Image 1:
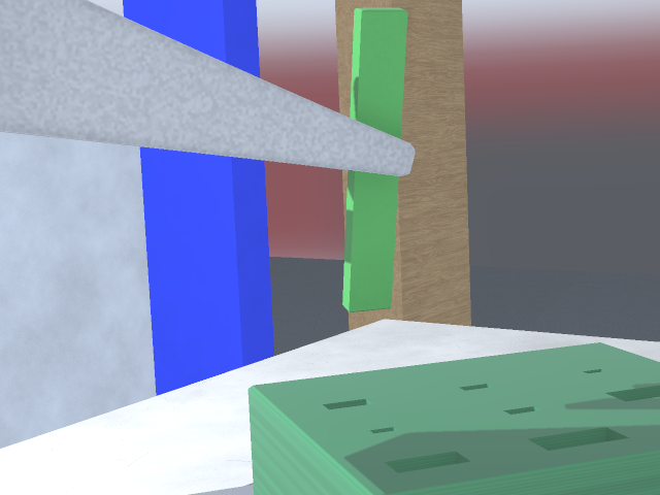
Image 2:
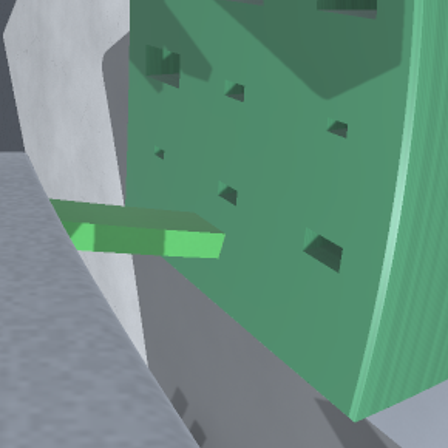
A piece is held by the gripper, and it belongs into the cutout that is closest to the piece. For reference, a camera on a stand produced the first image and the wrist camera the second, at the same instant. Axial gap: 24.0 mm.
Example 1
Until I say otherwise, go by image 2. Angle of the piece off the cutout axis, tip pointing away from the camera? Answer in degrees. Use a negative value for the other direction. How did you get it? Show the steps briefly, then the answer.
If it were straight, the piece would be seen about 60° from end-on
It's seen about 55° from end-on
Its rear end leans 60 - 55 = 5° toward the camera, so its tip points away from the camera
So: 5
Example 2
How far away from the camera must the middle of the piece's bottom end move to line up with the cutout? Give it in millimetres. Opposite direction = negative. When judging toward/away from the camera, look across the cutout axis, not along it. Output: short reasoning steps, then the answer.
Image 2: tip at (207, 234), cutout at (322, 249)
Image 1: tip at (366, 307), cutout at (347, 404)
Let g be the gap along the axis, d the offset away from image 2's camera, and s the offset downward in image 2
s ≈ -7.0 mm
In image 2 it looks 18.7 mm out along the axis: 0.78 g + 0.63 d + 0.02 s = 18.7
In image 1 it looks 5.4 mm across the axis (right is positive): 0.67 d - 0.74 s = 5.4
Solving: g = 23.9 mm, d = 0.3 mm
So: -0.3
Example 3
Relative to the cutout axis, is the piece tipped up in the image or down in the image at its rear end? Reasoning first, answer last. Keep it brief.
Tip at (207, 234)
20 mm back along its center line: (104, 227)
If it were straight, that would be at (101, 253)
The difference has a component of 24.6 px up in the image
At about 6.19 px/mm, that's 24.6 / 6.19 = 4.0 mm
Its rear end leans asin(4.0 / 20) = 12° that way, so its tip points down in the image
So: up
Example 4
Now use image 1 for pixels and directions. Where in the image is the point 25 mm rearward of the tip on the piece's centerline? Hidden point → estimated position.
(371, 204)
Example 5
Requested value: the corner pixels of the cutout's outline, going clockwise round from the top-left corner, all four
(322, 404), (365, 398), (373, 403), (329, 409)
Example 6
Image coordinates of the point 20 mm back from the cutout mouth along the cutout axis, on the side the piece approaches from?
(344, 322)
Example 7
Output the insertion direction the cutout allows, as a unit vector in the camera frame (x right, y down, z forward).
[0.04, 0.99, 0.12]
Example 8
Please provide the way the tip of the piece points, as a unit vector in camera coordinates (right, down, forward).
[-0.03, 0.94, 0.33]
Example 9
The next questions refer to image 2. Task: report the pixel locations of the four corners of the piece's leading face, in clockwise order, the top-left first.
(196, 215), (225, 235), (219, 255), (191, 234)
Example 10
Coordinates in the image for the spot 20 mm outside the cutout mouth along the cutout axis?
(235, 270)
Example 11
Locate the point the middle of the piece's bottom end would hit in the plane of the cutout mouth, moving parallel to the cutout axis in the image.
(314, 213)
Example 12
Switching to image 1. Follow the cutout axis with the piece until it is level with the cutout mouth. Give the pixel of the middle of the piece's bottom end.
(370, 408)
